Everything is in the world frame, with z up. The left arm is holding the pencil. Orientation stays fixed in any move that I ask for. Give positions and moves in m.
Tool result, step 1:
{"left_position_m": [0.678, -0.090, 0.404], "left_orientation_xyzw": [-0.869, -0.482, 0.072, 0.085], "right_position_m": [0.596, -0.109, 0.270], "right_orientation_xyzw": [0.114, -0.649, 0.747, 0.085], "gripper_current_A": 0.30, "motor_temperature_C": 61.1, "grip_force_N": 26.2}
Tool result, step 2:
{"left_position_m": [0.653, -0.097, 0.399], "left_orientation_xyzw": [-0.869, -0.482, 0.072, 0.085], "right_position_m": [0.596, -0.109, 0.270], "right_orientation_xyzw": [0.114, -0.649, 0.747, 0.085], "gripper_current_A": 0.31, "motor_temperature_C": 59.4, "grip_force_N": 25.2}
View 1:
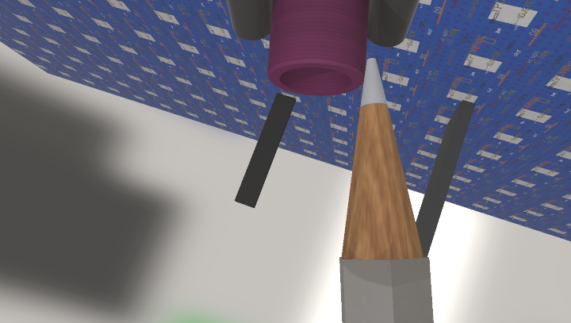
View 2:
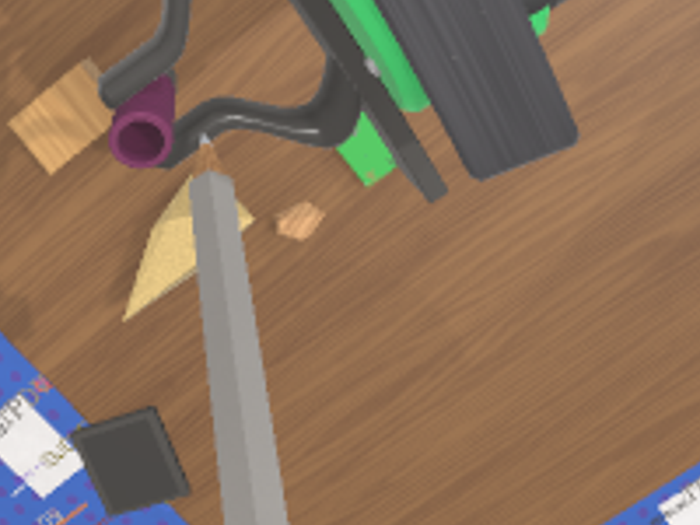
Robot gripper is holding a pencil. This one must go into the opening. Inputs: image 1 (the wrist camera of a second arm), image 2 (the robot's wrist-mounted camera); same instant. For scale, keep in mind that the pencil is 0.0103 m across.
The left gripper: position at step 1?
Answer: [0.678, -0.090, 0.404]
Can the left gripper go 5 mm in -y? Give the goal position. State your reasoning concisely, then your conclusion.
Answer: Now at [0.653, -0.097, 0.399]
Move by [0.000, -0.005, 0.000]
x: 0.653 + 0.000 = 0.653
y: -0.097 - 0.005 = -0.102
z: 0.399 + 0.000 = 0.399
Answer: [0.653, -0.102, 0.399]
